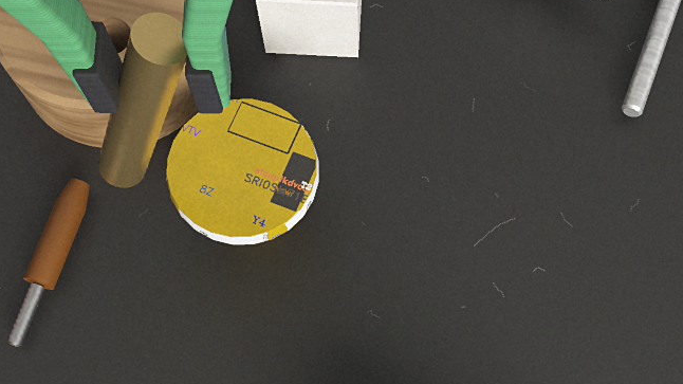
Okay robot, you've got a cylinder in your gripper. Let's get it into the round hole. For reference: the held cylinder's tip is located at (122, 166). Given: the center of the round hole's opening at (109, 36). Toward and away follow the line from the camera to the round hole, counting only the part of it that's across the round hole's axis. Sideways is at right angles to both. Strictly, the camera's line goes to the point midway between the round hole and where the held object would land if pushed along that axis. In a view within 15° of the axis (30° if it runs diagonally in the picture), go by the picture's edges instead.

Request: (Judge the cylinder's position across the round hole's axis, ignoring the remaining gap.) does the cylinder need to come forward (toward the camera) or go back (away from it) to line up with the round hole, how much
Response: back, 42 mm

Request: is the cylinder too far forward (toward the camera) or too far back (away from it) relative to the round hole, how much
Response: too far forward, 42 mm

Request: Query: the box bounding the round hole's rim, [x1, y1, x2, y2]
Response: [87, 17, 131, 55]

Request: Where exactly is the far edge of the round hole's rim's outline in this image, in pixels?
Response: (100, 19)

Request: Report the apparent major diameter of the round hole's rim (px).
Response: 44 px

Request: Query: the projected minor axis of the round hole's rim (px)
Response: 38 px

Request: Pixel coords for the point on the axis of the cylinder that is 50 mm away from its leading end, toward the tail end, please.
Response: (153, 64)

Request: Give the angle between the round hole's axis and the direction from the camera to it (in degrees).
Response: 34°

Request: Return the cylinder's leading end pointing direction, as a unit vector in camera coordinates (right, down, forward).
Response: [-0.37, 0.30, 0.88]

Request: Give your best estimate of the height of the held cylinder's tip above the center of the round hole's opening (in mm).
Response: 10 mm

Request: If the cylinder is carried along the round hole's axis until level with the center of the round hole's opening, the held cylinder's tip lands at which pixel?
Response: (131, 182)
